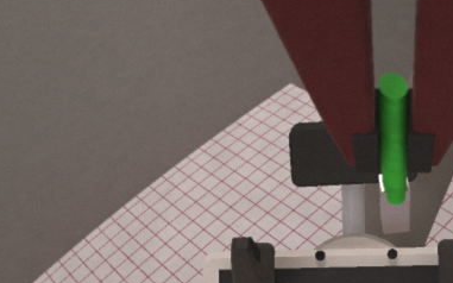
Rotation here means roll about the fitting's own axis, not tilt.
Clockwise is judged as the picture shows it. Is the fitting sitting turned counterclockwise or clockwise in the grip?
counterclockwise
